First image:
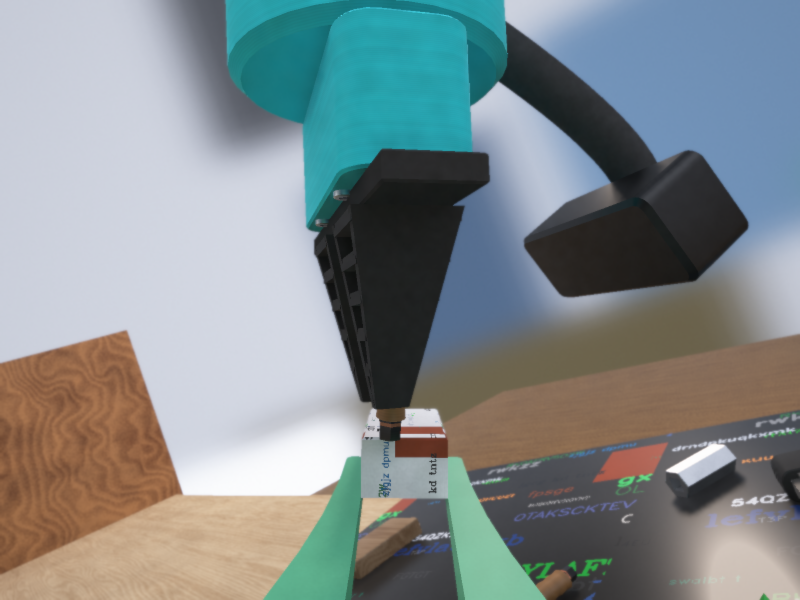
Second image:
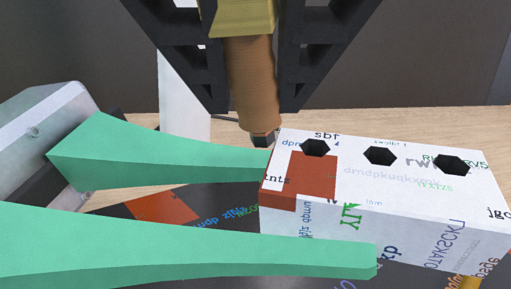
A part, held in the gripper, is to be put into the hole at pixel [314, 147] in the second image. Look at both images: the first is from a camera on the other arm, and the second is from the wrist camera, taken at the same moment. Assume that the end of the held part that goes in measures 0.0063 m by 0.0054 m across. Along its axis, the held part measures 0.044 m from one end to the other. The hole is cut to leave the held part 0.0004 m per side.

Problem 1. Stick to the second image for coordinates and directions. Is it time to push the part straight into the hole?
No. Tilt the part's tail end 5° to the right and 2° away from the viewer, pivoting on its tip. Twist it 4° clockwise, as seen from its tail end. Shift the part 13 mm to the right and 1 mm toward the viewer. Then push it straight in.
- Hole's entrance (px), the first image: (388, 430)
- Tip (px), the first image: (389, 438)
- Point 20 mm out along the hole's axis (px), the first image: (389, 359)
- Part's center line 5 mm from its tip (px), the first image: (390, 419)
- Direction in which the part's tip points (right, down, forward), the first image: [-0.06, 1.00, 0.06]
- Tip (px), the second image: (263, 140)
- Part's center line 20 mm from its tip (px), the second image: (250, 67)
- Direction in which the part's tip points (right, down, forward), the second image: [0.14, 0.75, 0.65]
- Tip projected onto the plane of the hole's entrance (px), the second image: (263, 142)
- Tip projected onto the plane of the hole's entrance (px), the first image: (389, 439)
